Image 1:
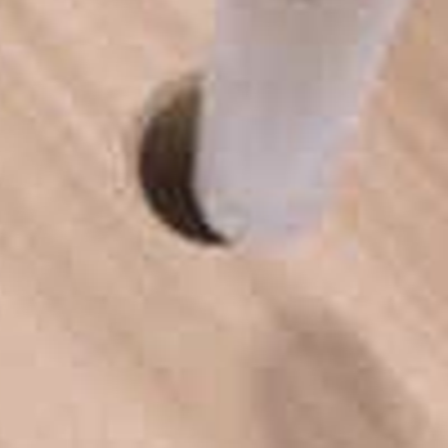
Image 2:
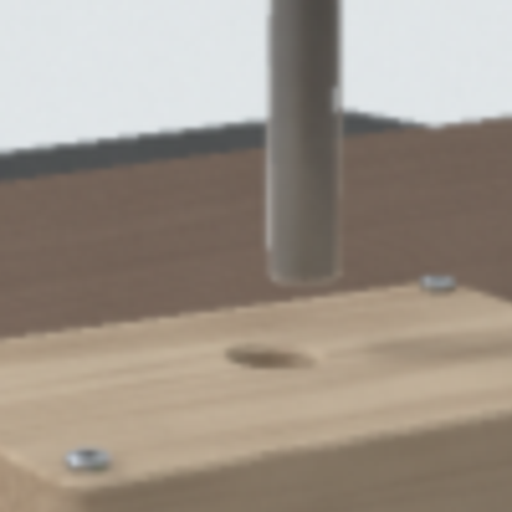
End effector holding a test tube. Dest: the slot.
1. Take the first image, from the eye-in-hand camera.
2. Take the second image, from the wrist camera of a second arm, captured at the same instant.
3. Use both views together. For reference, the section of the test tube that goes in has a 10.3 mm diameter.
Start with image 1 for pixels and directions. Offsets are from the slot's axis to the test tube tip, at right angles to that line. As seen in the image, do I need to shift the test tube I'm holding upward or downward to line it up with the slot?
upward
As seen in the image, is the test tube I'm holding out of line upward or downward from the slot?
downward
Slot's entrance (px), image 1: x=218, y=163
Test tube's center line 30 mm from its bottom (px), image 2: x=304, y=64
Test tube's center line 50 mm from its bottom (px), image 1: x=302, y=16
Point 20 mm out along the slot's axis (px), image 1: x=242, y=115
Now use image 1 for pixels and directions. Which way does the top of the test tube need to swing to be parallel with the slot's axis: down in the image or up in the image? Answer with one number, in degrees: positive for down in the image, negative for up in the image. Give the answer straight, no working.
1.5
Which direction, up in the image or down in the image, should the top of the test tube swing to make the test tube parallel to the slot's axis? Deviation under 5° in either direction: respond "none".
none
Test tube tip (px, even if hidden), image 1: x=265, y=182
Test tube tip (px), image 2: x=304, y=278
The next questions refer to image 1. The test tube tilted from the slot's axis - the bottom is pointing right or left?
Right
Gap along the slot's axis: 1.1 cm
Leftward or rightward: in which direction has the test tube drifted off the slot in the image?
Rightward
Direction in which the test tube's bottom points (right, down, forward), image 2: [0.02, 0.95, 0.32]
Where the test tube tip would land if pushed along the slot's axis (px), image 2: x=301, y=352
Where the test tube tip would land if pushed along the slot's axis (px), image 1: x=251, y=205
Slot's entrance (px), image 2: x=277, y=355
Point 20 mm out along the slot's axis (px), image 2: x=281, y=215
